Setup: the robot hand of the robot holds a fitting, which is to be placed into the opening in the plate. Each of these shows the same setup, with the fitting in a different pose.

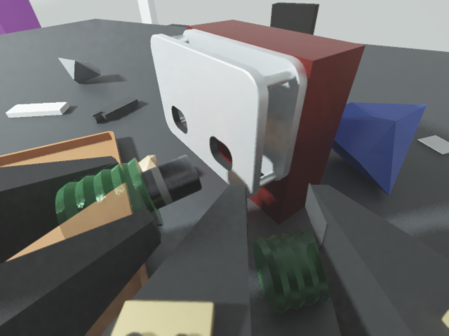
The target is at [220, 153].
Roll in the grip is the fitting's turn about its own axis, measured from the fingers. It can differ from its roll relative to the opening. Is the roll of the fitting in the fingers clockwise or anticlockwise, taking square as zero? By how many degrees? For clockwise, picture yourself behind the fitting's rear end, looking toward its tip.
Clockwise, 3 degrees
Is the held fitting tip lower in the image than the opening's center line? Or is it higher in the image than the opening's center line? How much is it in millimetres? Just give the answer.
Lower, 2.9 mm
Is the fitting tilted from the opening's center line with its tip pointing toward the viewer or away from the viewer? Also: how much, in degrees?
Toward, 12 degrees
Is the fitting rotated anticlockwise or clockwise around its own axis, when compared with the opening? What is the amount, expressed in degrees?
Clockwise, 1 degree
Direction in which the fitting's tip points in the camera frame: [0.89, -0.39, 0.26]

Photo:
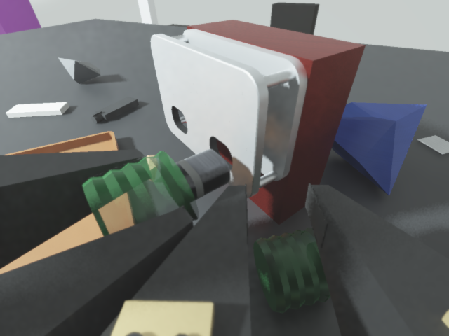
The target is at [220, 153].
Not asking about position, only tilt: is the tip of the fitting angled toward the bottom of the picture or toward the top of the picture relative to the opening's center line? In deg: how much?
0 degrees
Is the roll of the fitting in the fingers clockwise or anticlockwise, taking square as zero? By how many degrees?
0 degrees
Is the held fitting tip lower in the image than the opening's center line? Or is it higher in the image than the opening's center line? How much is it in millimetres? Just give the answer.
Lower, 5.2 mm
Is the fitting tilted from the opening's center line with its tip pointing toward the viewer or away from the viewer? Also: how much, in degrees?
0 degrees
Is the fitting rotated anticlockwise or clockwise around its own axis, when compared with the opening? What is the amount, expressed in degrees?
0 degrees
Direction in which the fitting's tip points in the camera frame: [0.81, -0.39, 0.44]

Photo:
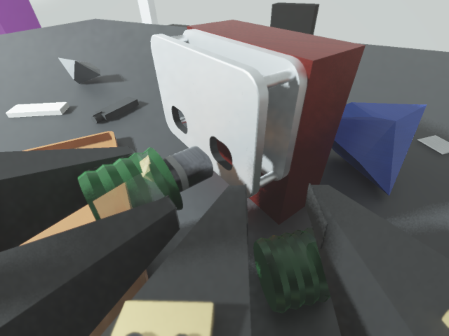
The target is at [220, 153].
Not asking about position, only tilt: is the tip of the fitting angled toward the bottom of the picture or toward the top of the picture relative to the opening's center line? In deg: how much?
0 degrees
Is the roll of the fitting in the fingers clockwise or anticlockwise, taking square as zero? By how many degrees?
0 degrees
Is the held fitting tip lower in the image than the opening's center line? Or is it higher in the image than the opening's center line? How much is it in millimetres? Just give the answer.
0.0 mm
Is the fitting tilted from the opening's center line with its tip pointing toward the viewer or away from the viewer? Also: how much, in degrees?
0 degrees
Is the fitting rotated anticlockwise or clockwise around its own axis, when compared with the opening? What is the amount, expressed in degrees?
0 degrees
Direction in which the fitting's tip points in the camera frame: [0.80, -0.39, 0.45]

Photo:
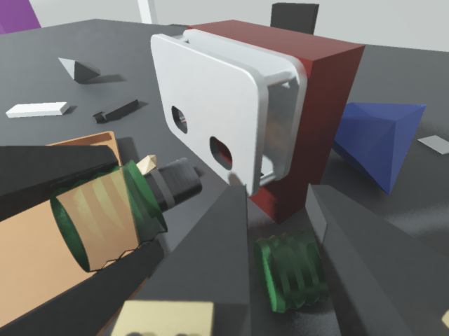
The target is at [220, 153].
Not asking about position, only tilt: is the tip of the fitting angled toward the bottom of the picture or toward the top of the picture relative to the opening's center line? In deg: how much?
0 degrees
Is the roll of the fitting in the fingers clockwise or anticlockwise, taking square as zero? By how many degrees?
Anticlockwise, 8 degrees
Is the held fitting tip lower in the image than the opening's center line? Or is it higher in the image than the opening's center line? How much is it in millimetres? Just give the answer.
Lower, 4.1 mm
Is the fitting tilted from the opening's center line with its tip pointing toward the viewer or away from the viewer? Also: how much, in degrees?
Toward, 1 degree
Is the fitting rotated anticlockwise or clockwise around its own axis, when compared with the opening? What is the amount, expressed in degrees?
Clockwise, 30 degrees
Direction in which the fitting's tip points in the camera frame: [0.81, -0.40, 0.43]

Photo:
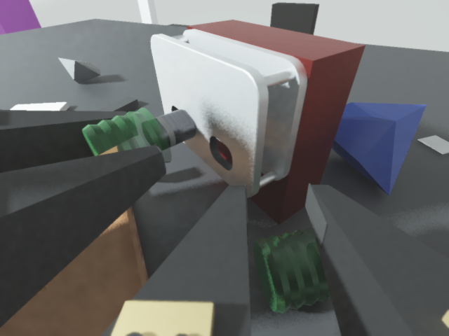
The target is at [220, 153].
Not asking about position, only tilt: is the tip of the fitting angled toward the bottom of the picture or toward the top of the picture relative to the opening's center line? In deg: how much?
Up, 2 degrees
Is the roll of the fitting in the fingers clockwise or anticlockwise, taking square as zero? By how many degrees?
Clockwise, 16 degrees
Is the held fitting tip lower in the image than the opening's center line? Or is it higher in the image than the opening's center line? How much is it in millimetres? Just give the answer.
Higher, 22.6 mm
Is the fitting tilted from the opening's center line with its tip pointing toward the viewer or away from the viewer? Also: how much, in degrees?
Away, 3 degrees
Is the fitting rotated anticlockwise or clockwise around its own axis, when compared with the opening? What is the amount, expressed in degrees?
Clockwise, 16 degrees
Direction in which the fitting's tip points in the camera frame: [0.77, -0.42, 0.48]

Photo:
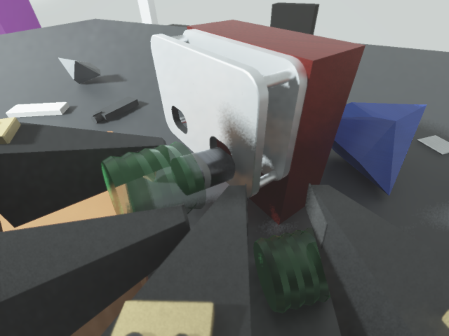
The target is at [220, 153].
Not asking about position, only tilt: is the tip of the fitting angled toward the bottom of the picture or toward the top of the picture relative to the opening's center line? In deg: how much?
Down, 7 degrees
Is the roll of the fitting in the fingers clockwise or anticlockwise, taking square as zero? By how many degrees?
Anticlockwise, 2 degrees
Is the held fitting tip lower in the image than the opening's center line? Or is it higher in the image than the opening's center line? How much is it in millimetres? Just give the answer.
Lower, 5.5 mm
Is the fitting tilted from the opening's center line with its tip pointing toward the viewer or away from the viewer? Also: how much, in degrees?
Away, 5 degrees
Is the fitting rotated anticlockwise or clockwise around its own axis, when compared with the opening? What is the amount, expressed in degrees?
Clockwise, 1 degree
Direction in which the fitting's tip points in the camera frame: [0.81, -0.26, 0.53]

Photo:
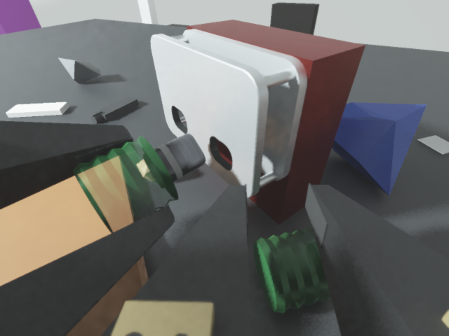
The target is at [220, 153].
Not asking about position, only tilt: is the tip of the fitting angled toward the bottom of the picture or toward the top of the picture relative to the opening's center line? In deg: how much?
Up, 5 degrees
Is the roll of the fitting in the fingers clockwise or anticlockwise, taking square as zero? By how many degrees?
Clockwise, 9 degrees
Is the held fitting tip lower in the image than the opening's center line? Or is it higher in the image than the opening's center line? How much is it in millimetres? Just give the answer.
Higher, 7.2 mm
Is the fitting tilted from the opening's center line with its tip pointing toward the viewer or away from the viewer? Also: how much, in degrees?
Toward, 1 degree
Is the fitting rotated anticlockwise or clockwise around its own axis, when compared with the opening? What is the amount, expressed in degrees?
Clockwise, 41 degrees
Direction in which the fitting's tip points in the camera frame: [0.77, -0.47, 0.43]
